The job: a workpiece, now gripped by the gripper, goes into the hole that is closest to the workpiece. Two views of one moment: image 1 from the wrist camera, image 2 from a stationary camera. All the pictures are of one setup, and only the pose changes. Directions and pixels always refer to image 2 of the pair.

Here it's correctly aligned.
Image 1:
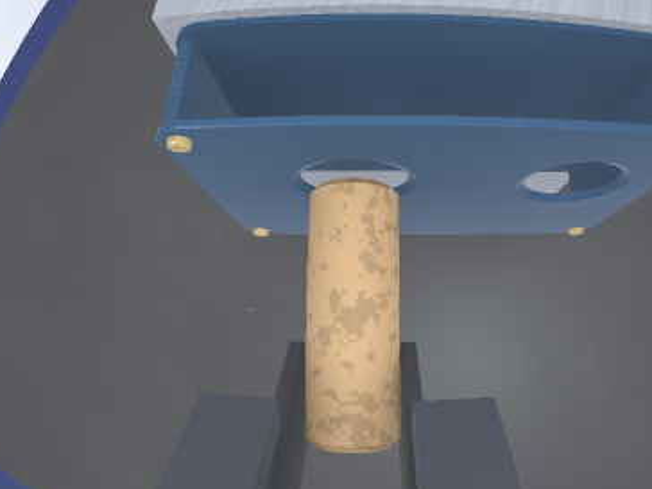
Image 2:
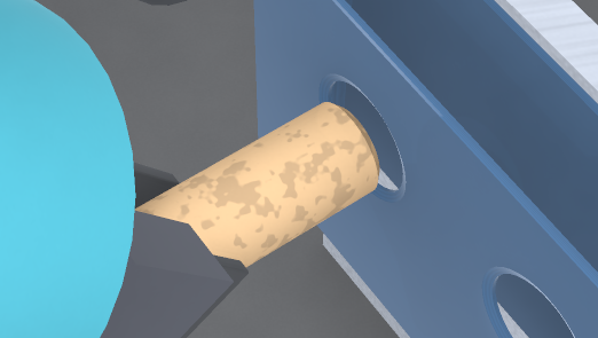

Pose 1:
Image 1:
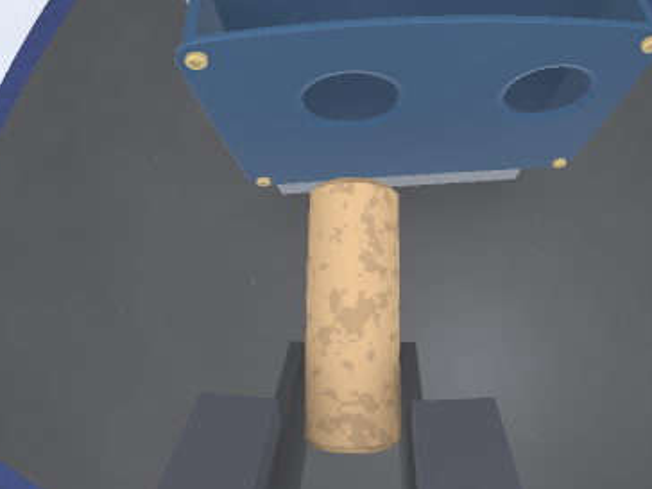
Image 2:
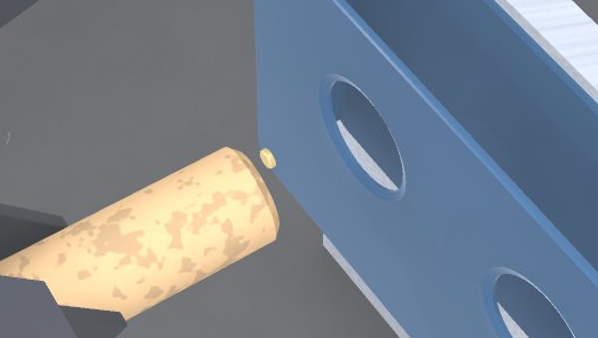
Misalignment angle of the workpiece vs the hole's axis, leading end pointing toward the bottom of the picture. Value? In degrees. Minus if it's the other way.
+3
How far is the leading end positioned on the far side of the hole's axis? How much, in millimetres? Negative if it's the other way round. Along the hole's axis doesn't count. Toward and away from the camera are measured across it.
-2.6
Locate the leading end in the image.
(257, 190)
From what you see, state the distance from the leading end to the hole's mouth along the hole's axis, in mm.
25.0
